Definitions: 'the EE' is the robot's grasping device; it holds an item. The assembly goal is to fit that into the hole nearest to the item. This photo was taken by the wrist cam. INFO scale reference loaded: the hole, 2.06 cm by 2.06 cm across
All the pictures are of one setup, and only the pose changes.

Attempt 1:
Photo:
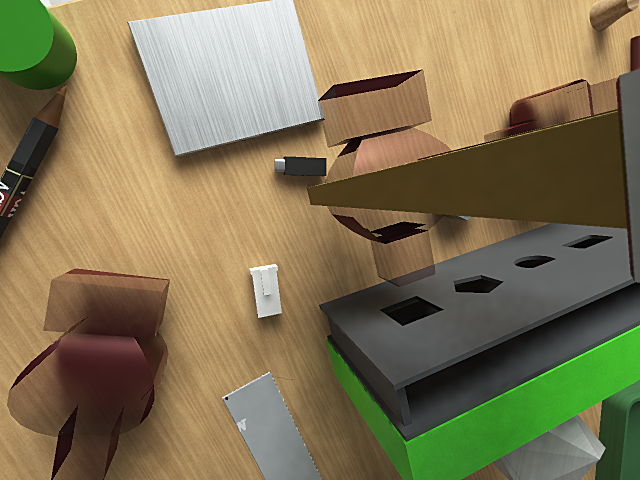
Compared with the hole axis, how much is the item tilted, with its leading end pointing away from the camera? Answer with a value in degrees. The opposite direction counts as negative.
0
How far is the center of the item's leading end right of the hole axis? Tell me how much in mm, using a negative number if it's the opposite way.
1
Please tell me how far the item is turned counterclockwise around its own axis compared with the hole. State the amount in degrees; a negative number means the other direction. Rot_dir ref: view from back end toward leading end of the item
0
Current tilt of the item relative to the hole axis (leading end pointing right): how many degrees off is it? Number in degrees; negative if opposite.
0
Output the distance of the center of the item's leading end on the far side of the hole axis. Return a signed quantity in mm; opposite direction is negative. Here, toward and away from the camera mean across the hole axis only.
0
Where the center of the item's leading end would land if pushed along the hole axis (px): [412, 309]
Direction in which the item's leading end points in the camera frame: [0.23, 0.96, 0.17]
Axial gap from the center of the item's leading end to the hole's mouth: 16 mm

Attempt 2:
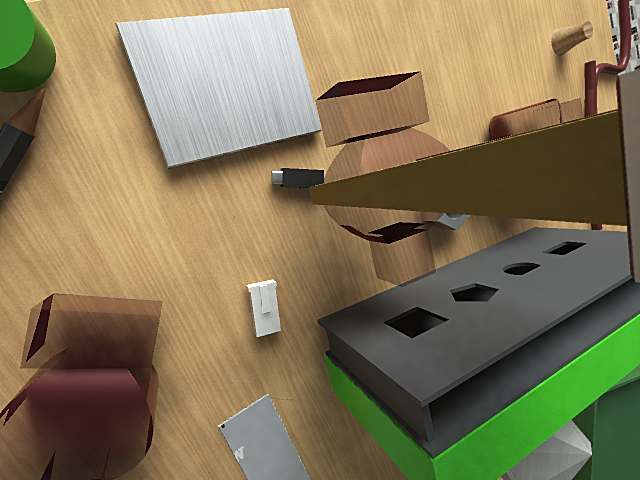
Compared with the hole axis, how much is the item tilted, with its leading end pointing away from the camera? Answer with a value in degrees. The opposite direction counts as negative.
0
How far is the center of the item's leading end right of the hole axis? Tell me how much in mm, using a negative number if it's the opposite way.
0
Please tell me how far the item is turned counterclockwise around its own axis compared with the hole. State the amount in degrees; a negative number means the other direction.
0
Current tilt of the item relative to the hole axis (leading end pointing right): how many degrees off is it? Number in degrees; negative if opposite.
0
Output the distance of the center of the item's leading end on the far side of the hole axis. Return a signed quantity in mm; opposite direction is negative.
0
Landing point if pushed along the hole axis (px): [414, 321]
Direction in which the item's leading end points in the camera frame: [0.24, 0.96, 0.17]
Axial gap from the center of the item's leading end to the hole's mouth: 22 mm

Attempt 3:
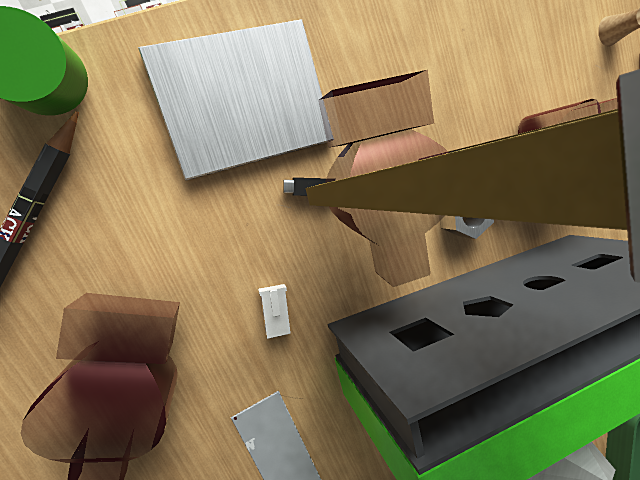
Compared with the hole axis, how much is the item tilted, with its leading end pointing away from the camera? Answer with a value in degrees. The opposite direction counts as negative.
5
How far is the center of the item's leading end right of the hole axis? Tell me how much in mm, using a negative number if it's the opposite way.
-3
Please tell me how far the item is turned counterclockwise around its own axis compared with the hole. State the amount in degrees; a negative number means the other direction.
-4
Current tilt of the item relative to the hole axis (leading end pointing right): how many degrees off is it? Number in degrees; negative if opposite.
-2
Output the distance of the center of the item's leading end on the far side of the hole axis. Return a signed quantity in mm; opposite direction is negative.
5
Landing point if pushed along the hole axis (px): [412, 328]
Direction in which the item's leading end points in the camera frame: [0.22, 0.94, 0.26]
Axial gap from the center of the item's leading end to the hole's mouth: 27 mm

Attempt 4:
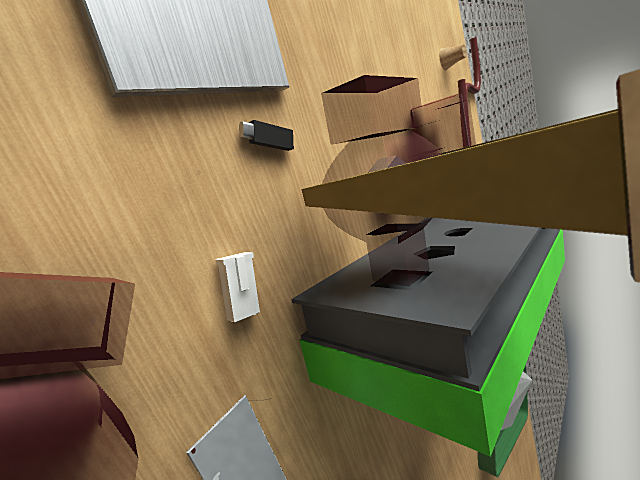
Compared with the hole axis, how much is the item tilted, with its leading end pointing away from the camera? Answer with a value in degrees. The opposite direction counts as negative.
1
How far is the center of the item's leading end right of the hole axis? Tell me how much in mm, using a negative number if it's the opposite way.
0
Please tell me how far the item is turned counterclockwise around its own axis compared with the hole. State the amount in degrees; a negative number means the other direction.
-2
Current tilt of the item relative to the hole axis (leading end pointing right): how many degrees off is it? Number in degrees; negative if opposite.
-1
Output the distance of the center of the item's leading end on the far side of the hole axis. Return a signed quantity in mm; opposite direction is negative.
0
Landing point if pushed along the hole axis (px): [401, 278]
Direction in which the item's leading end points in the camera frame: [0.20, 0.96, 0.21]
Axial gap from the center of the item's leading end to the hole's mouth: 1 mm

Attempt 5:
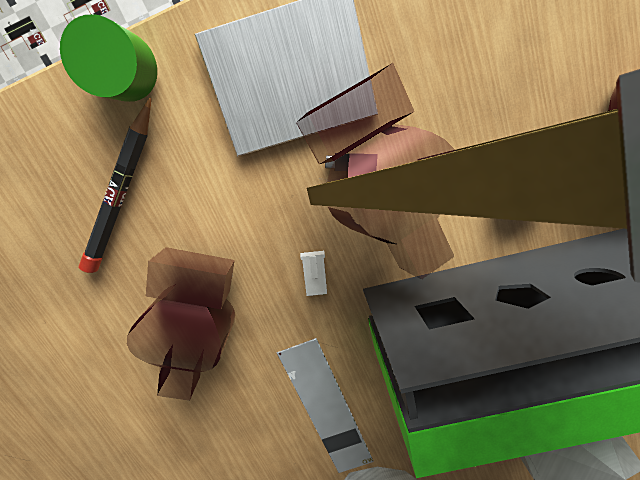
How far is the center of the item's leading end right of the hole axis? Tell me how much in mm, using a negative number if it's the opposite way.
-4
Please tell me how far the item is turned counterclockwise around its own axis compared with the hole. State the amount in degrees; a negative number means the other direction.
15
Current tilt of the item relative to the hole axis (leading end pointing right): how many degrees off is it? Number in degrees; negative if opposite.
15
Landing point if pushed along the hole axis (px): [433, 313]
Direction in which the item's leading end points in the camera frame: [0.49, 0.83, 0.26]
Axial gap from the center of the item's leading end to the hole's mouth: 26 mm

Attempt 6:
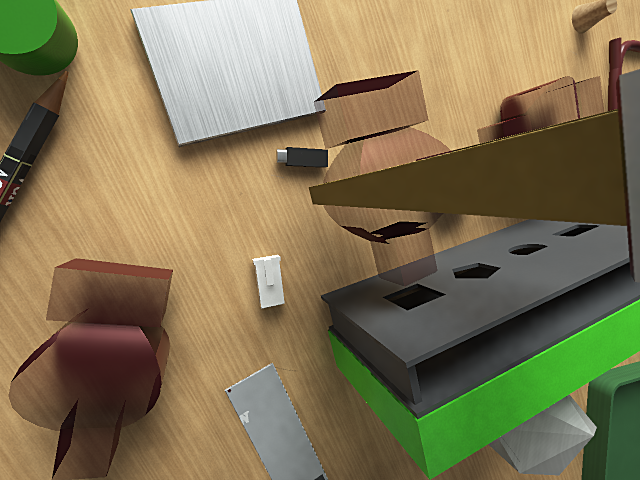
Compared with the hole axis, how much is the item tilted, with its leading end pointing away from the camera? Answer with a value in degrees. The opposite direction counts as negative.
1
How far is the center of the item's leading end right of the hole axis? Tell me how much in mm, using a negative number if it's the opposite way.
-1
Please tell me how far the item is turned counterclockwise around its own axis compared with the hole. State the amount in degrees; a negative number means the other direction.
4
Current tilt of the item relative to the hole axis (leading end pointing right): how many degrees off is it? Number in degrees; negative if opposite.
1
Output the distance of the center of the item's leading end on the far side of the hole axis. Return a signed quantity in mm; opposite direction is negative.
-5
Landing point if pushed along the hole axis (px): [412, 300]
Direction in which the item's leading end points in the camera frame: [0.26, 0.95, 0.18]
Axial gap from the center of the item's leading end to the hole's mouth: 12 mm

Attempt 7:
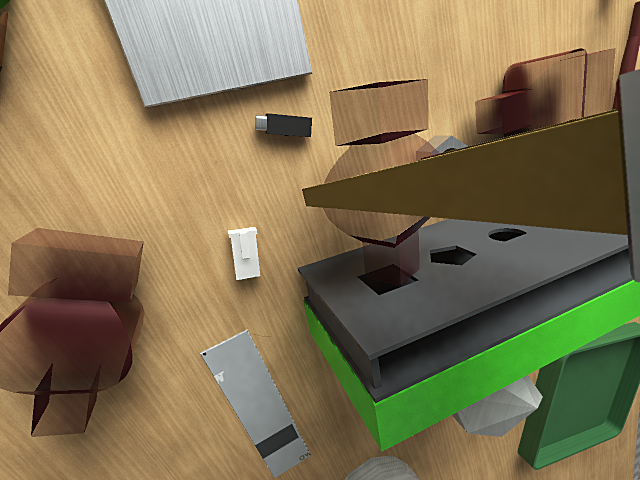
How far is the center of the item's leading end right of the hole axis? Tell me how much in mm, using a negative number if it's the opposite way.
3
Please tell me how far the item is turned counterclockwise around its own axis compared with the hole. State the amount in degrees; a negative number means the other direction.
28
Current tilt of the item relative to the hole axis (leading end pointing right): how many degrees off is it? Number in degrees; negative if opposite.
-2
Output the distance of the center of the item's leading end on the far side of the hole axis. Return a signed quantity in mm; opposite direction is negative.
2
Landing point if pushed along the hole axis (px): [392, 276]
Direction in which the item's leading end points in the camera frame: [0.14, 0.93, 0.34]
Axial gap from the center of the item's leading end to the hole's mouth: 1 mm

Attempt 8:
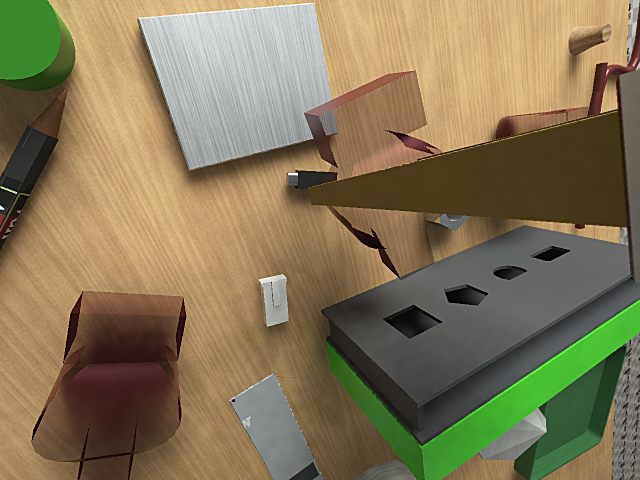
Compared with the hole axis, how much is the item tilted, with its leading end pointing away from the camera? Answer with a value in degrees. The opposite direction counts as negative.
13
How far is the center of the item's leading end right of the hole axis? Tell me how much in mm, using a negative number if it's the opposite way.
1
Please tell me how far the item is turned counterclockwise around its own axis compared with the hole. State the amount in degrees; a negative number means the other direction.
-11
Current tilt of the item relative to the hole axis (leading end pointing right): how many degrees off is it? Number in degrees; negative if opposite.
9
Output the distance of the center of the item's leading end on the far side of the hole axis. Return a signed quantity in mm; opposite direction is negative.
3
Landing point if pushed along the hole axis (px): [412, 317]
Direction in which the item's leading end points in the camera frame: [0.36, 0.81, 0.46]
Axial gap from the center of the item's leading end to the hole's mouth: 30 mm
